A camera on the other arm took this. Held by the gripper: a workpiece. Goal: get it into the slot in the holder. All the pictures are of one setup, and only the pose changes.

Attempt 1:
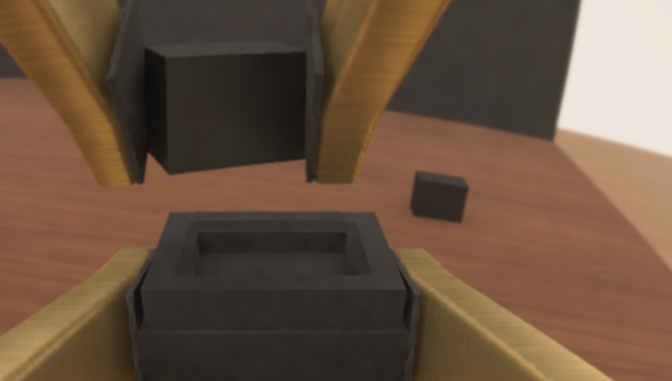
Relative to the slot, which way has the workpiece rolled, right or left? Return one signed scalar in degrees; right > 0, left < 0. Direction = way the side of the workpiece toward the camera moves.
+25
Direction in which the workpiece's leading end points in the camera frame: [-0.04, 0.86, 0.51]

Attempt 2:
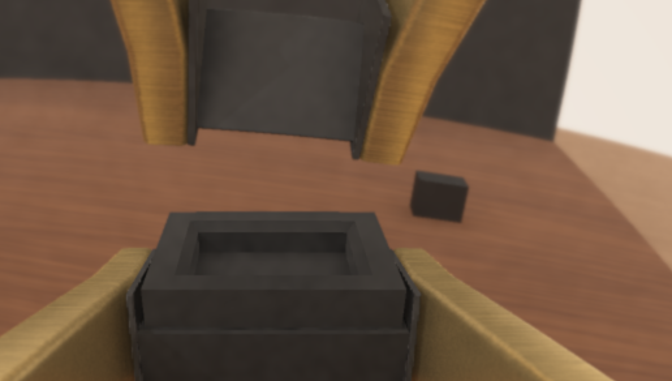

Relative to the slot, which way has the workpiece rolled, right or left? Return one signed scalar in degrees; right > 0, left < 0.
+1
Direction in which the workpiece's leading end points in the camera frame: [-0.09, 0.96, 0.28]

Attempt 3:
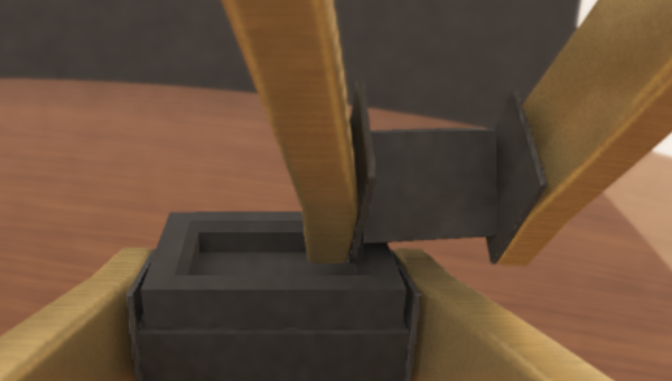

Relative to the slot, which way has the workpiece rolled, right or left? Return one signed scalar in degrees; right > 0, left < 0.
0
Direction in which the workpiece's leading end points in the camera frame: [0.07, 0.96, 0.29]

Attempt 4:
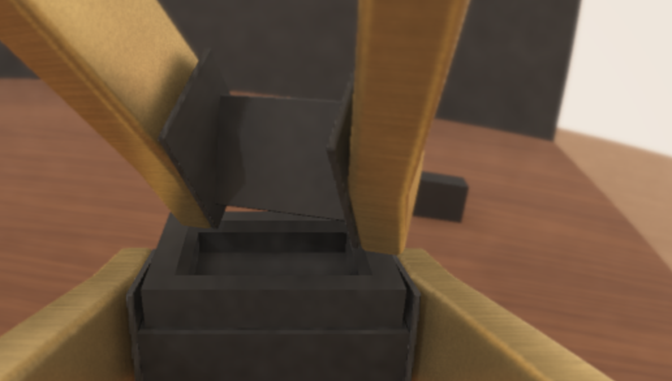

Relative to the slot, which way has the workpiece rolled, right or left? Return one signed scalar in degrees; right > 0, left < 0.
-23
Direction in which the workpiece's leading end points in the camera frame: [-0.06, 0.95, 0.31]

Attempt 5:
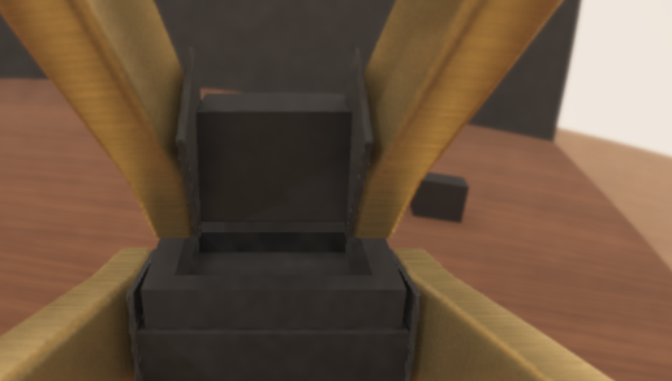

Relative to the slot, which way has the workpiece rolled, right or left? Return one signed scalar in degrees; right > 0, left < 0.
0
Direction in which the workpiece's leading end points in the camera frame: [0.00, 0.86, 0.51]

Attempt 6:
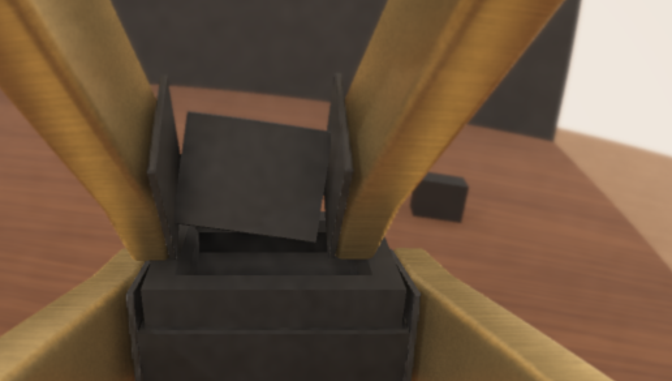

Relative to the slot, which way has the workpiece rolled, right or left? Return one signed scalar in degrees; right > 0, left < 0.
+1
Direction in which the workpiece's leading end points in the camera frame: [-0.14, 0.96, 0.26]

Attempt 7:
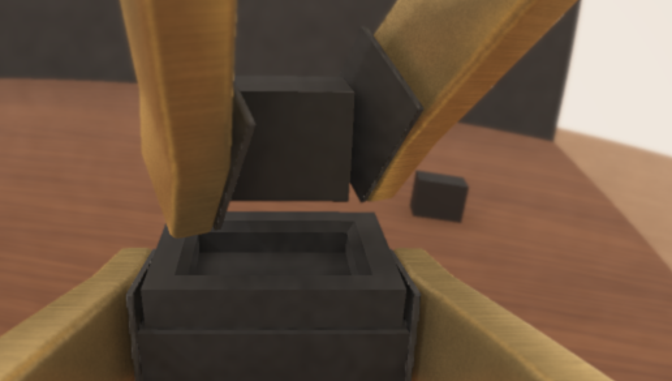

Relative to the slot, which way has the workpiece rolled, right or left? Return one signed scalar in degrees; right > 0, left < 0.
0
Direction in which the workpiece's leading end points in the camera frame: [0.00, 0.86, 0.51]

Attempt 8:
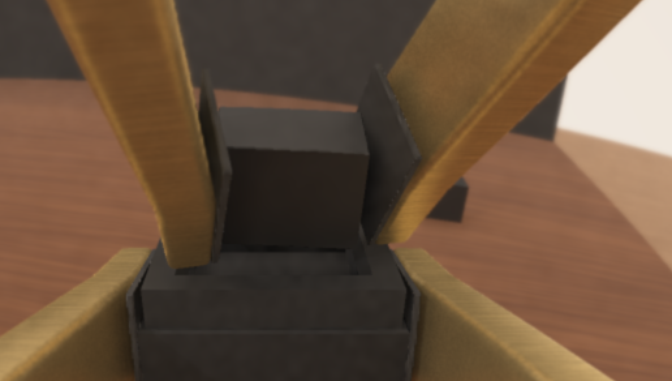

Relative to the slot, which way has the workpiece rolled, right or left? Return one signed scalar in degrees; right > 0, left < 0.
-2
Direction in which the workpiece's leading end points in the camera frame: [-0.02, 0.72, 0.69]
